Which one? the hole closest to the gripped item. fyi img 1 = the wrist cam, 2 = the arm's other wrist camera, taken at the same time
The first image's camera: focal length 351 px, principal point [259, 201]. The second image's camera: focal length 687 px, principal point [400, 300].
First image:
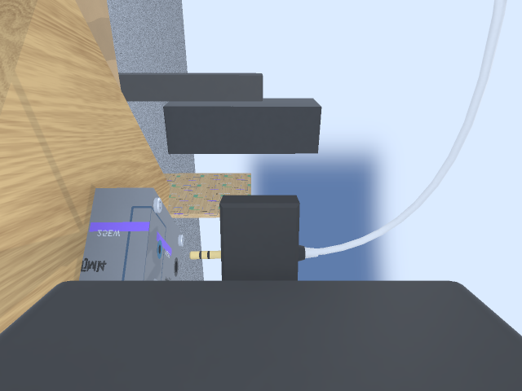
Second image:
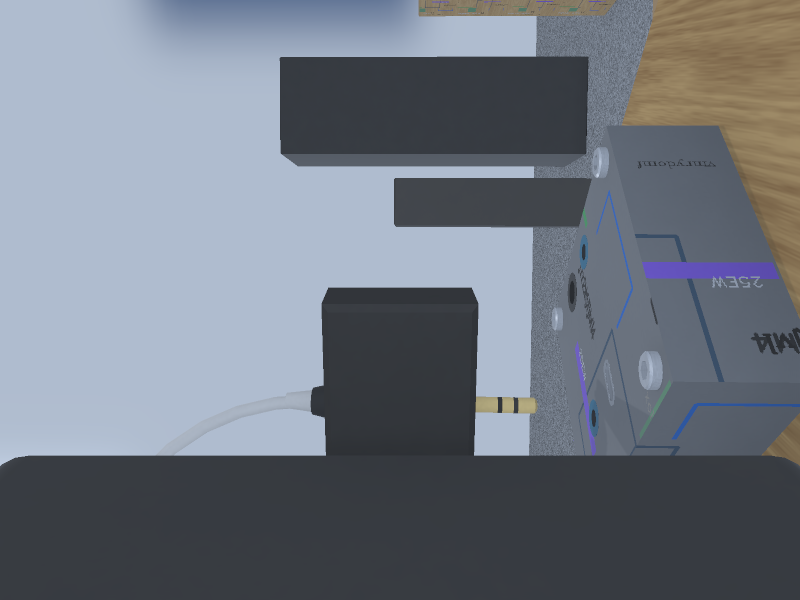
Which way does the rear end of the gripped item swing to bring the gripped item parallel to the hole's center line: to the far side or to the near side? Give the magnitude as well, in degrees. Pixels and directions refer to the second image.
1° to the near side
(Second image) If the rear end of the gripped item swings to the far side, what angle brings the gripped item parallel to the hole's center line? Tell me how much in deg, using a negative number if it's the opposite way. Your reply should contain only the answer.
-1
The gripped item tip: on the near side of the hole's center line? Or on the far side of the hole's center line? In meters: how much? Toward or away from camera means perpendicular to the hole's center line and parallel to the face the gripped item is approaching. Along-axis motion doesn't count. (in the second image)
0.001 m to the near side
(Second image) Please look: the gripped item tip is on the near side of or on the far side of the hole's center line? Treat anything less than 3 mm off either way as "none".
none
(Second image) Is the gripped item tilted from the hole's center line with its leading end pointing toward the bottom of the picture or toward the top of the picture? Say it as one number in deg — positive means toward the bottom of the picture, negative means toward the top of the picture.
1
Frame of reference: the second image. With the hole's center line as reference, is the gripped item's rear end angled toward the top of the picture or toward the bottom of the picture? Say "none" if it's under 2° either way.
none
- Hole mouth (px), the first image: [159, 249]
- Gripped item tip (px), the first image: [189, 255]
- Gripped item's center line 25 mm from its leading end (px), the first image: [247, 254]
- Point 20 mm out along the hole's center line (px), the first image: [206, 248]
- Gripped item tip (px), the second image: [536, 405]
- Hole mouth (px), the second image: [593, 418]
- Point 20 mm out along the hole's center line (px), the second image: [503, 417]
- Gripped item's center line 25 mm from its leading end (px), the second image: [424, 403]
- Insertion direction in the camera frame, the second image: [1.00, 0.01, -0.03]
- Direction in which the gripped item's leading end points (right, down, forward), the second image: [1.00, 0.01, -0.05]
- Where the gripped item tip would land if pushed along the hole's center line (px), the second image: [594, 406]
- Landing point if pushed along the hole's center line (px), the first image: [160, 255]
